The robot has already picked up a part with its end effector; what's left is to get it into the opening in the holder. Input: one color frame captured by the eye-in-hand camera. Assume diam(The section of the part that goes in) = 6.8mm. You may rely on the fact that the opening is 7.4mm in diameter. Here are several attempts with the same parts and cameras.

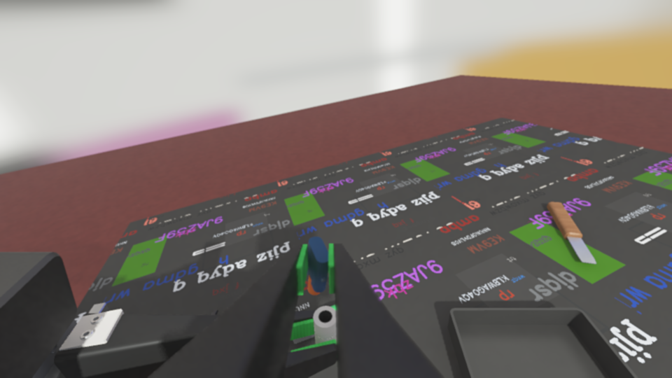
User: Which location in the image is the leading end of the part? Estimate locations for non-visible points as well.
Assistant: [314, 289]

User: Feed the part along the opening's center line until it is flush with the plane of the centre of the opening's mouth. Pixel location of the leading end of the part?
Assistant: [316, 315]

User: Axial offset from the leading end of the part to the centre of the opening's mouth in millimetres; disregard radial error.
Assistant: 19.7 mm

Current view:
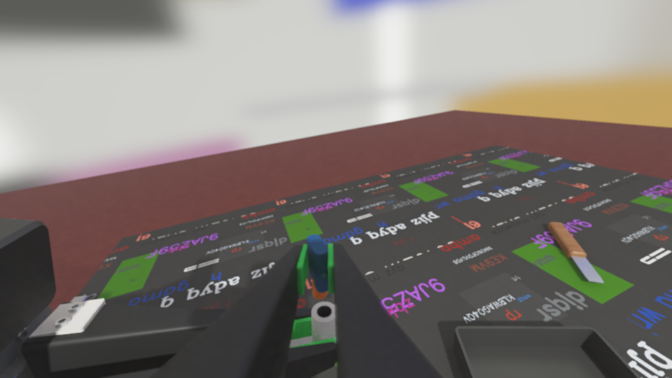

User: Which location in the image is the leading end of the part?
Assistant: [319, 293]

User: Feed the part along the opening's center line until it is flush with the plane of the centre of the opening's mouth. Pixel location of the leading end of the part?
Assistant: [320, 309]

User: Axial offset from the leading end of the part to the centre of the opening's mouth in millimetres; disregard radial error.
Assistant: 9.9 mm

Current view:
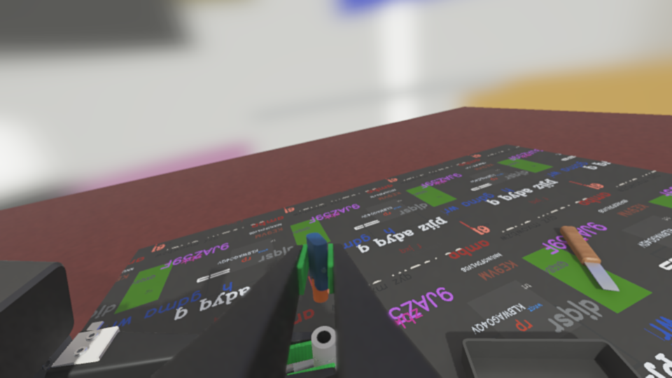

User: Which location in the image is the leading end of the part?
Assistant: [320, 298]

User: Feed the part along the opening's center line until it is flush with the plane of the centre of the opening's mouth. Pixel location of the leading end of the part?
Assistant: [323, 340]

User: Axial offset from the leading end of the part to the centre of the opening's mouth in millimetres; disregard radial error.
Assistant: 26.2 mm

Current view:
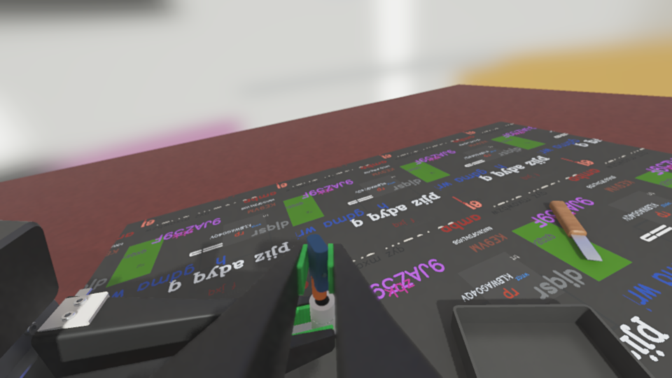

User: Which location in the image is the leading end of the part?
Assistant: [319, 294]

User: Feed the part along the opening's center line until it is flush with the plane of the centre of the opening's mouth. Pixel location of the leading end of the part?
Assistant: [320, 305]

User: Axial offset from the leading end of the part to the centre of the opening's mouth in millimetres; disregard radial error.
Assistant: 7.3 mm

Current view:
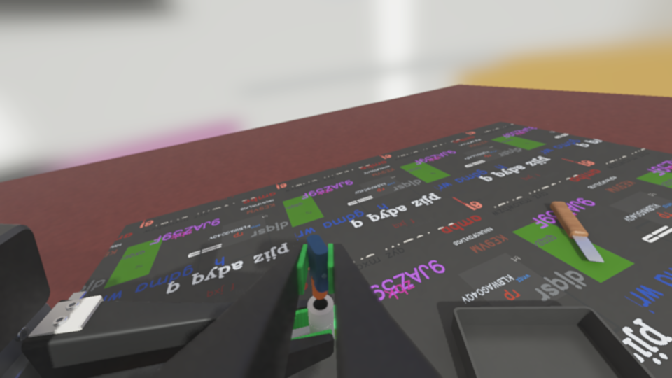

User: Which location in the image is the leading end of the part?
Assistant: [319, 293]

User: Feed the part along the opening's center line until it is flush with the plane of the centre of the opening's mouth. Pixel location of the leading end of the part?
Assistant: [320, 303]

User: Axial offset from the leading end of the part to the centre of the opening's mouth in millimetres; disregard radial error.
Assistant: 6.7 mm

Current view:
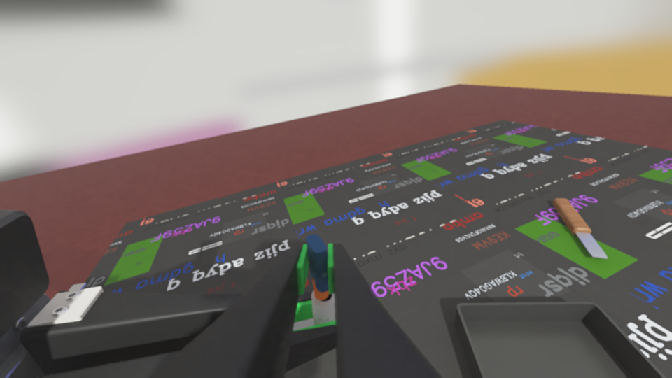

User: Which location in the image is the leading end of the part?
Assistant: [321, 294]

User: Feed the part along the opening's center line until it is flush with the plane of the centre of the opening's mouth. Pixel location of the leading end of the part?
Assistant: [321, 296]

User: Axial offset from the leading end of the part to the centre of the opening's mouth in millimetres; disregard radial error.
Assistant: 1.4 mm

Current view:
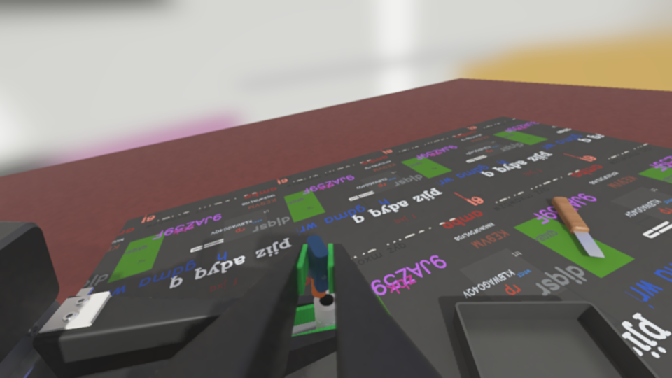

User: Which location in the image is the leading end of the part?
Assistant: [319, 292]

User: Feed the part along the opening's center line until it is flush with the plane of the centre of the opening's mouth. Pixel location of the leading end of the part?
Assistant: [319, 300]

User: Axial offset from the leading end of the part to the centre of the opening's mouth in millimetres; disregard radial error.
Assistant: 5.5 mm

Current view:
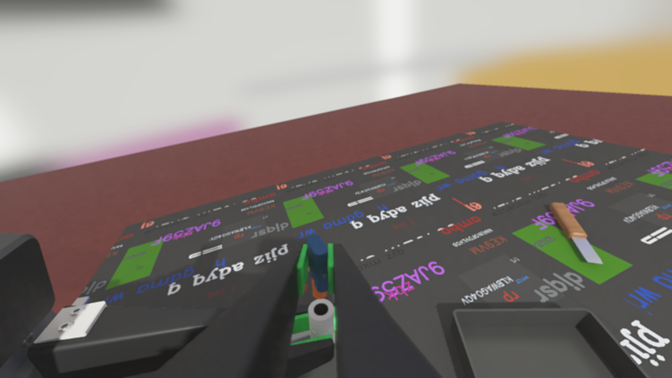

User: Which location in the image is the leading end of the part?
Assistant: [320, 293]

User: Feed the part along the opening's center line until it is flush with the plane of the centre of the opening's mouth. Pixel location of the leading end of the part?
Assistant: [320, 309]

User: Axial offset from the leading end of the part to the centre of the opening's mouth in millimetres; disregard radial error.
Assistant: 10.4 mm
